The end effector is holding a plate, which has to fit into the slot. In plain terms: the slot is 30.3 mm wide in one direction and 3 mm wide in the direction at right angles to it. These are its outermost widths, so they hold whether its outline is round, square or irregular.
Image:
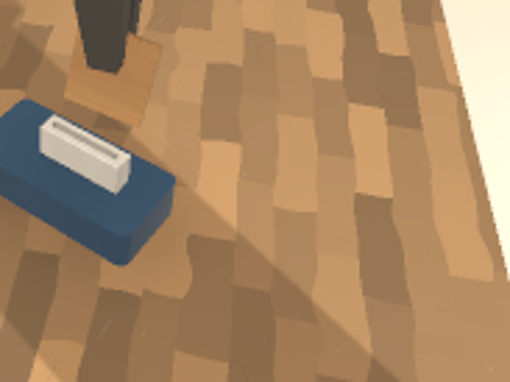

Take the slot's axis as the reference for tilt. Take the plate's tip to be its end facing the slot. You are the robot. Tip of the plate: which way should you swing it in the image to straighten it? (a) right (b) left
a
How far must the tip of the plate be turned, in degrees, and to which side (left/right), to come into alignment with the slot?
7 degrees, right
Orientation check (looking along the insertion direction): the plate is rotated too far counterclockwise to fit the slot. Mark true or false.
True
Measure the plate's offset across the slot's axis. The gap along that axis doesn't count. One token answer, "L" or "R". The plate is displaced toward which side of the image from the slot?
R
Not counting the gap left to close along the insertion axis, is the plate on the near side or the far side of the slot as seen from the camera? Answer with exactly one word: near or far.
near
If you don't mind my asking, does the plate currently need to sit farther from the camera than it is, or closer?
farther
